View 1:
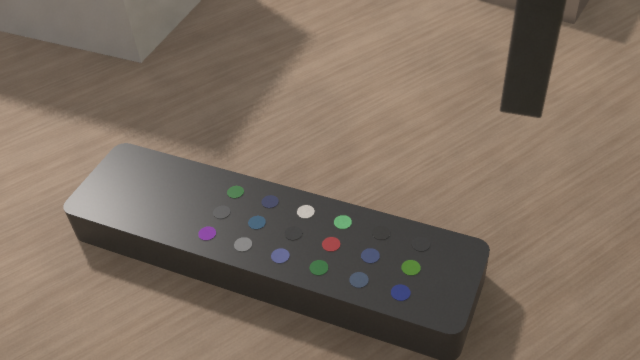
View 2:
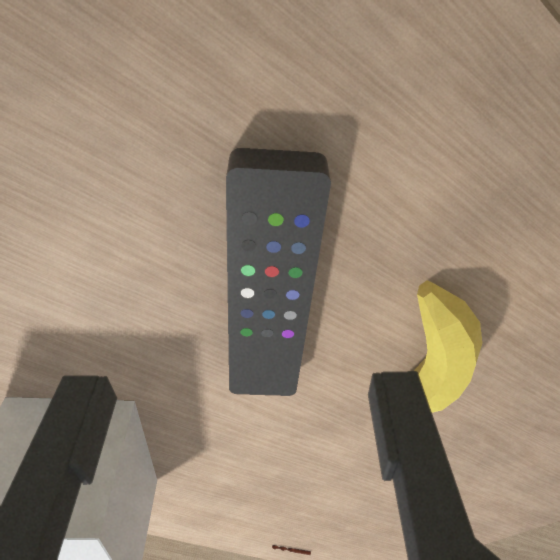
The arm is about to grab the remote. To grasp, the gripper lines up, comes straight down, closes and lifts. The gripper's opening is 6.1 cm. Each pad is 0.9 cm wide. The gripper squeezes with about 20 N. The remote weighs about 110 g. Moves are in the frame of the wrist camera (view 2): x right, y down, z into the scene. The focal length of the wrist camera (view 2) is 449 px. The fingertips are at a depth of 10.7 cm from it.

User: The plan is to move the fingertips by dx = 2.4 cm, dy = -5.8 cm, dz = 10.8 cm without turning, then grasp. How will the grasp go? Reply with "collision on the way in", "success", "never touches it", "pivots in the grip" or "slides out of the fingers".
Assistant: collision on the way in

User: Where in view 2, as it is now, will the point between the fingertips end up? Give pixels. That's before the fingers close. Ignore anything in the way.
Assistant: (310, 210)

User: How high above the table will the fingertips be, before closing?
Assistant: 0.7 cm
